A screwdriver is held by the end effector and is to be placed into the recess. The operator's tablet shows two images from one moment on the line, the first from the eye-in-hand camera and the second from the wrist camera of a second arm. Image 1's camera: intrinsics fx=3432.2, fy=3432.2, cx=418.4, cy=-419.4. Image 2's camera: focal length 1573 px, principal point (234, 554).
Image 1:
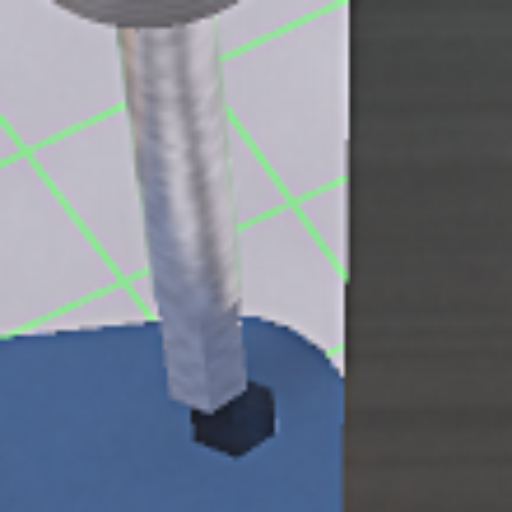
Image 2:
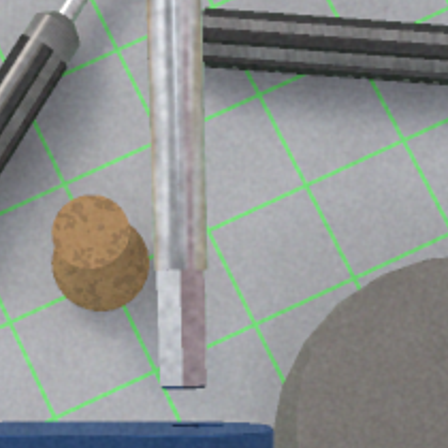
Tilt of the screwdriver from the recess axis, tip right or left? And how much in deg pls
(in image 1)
Right, 1 degree

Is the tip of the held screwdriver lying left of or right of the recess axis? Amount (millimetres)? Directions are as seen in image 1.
Left, 1 mm

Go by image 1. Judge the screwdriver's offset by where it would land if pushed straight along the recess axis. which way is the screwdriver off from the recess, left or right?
left

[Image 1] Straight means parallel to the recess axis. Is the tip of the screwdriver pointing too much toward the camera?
No
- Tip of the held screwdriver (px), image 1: (207, 375)
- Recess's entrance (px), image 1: (233, 415)
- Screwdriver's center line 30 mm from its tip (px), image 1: (171, 65)
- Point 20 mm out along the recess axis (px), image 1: (220, 212)
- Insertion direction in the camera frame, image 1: [-0.01, 0.67, 0.74]
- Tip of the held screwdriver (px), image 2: (184, 388)
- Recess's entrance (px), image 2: (197, 425)
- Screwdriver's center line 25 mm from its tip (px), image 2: (176, 88)
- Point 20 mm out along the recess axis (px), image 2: (196, 188)
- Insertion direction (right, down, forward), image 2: [0.00, 0.99, 0.14]
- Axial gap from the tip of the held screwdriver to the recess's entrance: 3 mm
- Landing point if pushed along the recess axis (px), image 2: (184, 425)
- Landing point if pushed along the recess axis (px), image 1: (209, 405)

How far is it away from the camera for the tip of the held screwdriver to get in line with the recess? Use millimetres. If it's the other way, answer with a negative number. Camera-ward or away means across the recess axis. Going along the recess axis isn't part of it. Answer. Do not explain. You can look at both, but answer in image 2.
-1

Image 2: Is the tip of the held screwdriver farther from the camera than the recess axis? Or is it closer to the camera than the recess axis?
Farther

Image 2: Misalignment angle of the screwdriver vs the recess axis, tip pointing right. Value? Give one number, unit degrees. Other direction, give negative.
1
